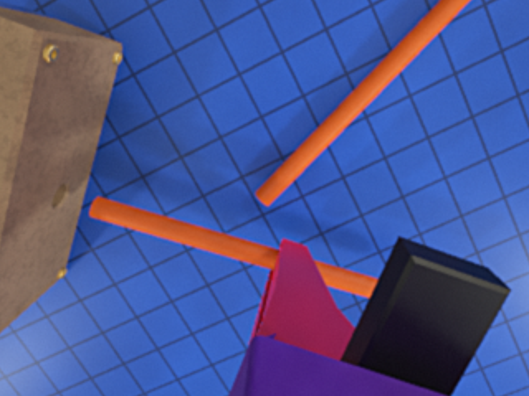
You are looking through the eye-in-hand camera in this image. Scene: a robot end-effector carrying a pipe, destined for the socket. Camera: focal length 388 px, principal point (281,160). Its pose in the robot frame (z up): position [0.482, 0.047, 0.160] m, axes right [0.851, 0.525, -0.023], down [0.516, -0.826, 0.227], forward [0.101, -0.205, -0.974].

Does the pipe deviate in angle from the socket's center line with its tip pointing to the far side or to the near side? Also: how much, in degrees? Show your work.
If it were straight, the pipe would be seen about 72° from end-on
It's seen about 70° from end-on
Its tail end leans 72 - 70 = 2° to the near side, so its tip points to the far side
Answer: far side, 2°
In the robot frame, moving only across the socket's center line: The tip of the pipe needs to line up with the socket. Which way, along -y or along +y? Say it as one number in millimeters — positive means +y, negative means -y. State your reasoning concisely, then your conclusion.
Move toward the bottom of the picture ≈ 0.4 mm, along [0.18, -0.86, 0.47]
Move to the far side ≈ -0.8 mm, along [0.10, -0.46, -0.88]
y: 0.4 × -0.86 + -0.8 × -0.46 = 0.0 mm
Answer: 0.0
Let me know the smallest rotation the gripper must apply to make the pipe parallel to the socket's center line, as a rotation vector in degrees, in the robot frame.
[0, 0, -3]
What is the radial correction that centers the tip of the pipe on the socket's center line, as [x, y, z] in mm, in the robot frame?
[0.0, 0.0, 0.9]
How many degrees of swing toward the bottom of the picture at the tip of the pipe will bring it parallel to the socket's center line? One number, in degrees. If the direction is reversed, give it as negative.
-3
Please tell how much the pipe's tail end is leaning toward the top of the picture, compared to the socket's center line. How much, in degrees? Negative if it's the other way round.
+3
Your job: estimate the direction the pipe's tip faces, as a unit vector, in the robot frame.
[-0.97, -0.25, 0.00]
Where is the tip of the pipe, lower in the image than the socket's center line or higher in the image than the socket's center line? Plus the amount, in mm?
higher, 0.4 mm
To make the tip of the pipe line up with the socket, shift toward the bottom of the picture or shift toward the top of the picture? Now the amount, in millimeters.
down, 0.4 mm
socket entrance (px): (61,196)
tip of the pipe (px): (95,206)
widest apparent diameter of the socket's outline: 25 px
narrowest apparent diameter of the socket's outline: 10 px
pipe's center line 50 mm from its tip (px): (220,243)
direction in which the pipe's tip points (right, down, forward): [-0.96, -0.29, -0.04]
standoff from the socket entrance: 12.9 mm
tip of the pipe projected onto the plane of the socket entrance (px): (62,195)
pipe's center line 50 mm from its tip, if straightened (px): (218,248)
